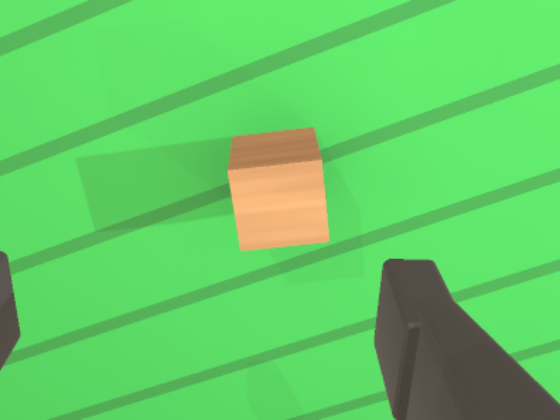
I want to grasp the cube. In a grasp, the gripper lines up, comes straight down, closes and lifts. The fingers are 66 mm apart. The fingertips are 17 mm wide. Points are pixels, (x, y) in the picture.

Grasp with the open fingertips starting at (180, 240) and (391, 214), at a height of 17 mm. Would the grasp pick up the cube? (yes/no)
yes
